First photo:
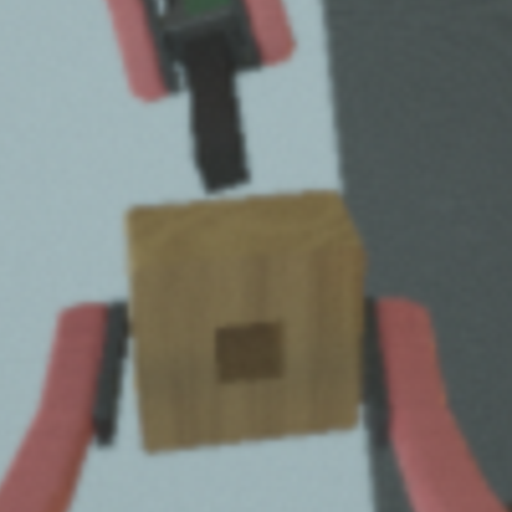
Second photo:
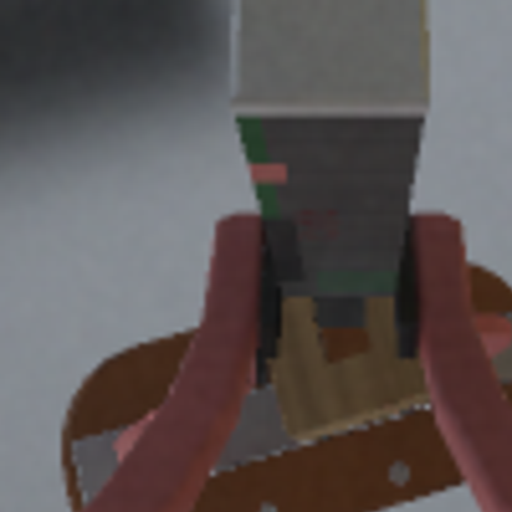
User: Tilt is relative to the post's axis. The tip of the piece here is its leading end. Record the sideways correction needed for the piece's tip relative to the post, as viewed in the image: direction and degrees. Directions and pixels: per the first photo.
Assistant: Right, 5°
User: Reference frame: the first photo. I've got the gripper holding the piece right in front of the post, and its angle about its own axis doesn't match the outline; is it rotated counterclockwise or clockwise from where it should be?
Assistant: It's rotated 16° clockwise from where it should be.
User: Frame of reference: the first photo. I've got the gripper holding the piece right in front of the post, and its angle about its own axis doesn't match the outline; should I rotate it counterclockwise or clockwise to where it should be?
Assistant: Rotate it 16° counterclockwise.
